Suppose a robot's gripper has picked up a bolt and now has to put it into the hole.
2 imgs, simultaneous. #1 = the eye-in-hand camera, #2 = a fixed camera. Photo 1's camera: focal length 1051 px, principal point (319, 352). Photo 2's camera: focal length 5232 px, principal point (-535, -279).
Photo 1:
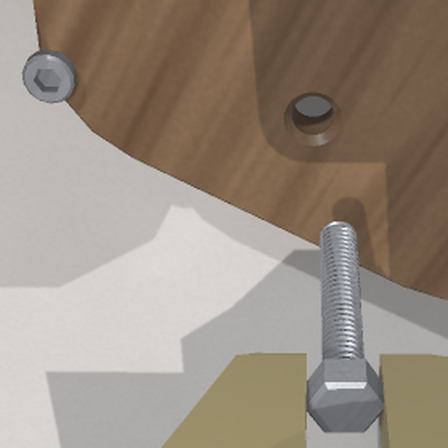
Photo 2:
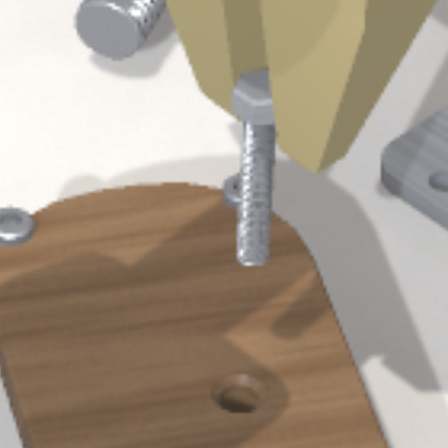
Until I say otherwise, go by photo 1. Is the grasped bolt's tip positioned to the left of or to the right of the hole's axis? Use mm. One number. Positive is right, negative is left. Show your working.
Tip at (338, 235), hole at (312, 119)
Gap along the axis ≈ 17.9 mm
Pushed straight in, it lands at (336, 154)
Its miss has a component of 23.2 px right
Scale that way ≈ 8.5 px/mm
Offset = 23.2 / 8.5 = 2.7 mm
=> +2.7

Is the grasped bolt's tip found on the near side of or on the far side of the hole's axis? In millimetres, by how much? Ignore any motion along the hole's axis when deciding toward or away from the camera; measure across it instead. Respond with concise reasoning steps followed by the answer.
Photo 1: tip at (338, 235), hole at (312, 119)
Photo 2: tip at (252, 256), hole at (238, 393)
Let g be the gap along the axis, d the offset away from photo 1's camera, and s the offset to the right in photo 1
s ≈ 2.7 mm
In photo 1 it looks 11.9 mm out along the axis: 0.45 g + 0.89 d - 0.02 s = 11.9
In photo 2 it looks 16.4 mm out along the axis: 0.72 g + 0.49 d + 0.49 s = 16.4
Solving: g = 18.0 mm, d = 4.3 mm
=> 4.3 mm to the far side

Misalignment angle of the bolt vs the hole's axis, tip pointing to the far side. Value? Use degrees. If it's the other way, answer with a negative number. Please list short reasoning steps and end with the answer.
Tip at (338, 235)
20 mm back along its center line: (343, 363)
If it were straight, that would be at (341, 354)
The difference has a component of 9.1 px to the far side
At about 8.47 px/mm, that's 9.1 / 8.47 = 1.1 mm
Its back end leans asin(1.1 / 20) = 3° that way, so its tip points to the near side
=> -3

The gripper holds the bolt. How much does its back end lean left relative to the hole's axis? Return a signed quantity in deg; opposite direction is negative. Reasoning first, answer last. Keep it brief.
Tip at (338, 235)
20 mm back along its center line: (343, 363)
If it were straight, that would be at (341, 354)
The difference has a component of 2.1 px right
At about 10.96 px/mm, that's 2.1 / 10.96 = 0.2 mm
Its back end leans asin(0.2 / 20) = 1° that way, so its tip points left
=> -1

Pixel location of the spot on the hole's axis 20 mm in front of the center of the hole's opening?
(311, 209)

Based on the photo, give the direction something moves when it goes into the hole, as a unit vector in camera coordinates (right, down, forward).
[0.00, -0.63, 0.78]

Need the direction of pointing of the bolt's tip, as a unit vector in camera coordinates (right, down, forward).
[-0.01, -0.67, 0.74]

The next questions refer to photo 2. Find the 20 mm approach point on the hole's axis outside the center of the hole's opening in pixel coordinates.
(241, 272)

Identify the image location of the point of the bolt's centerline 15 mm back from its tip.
(258, 159)

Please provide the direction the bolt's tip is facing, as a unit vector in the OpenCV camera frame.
[0.04, 0.83, 0.56]

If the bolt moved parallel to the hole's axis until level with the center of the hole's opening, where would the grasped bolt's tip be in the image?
(249, 364)
